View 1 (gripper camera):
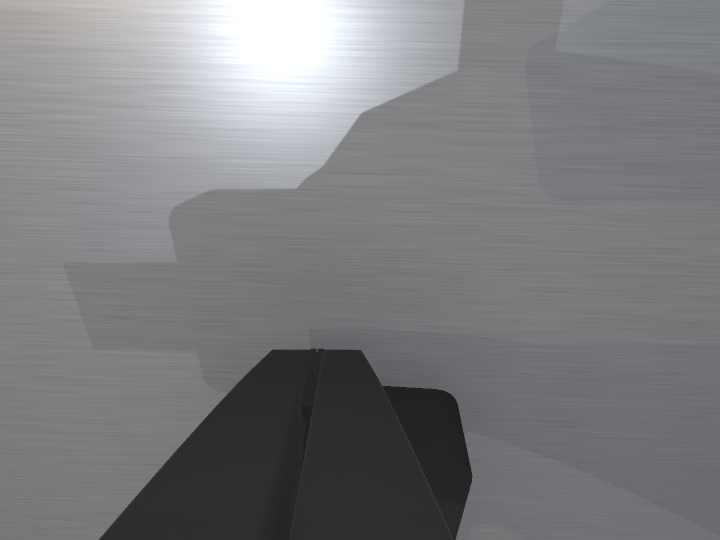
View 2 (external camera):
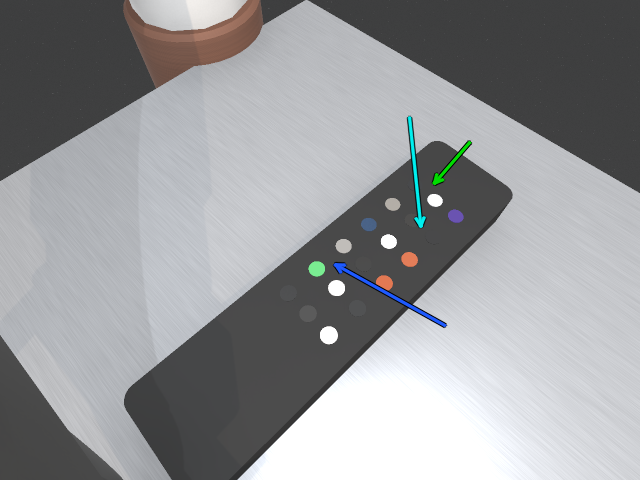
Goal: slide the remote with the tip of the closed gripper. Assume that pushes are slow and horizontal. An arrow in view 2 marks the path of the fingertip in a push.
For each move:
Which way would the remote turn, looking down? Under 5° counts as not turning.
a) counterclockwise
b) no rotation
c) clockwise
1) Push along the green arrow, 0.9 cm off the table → b
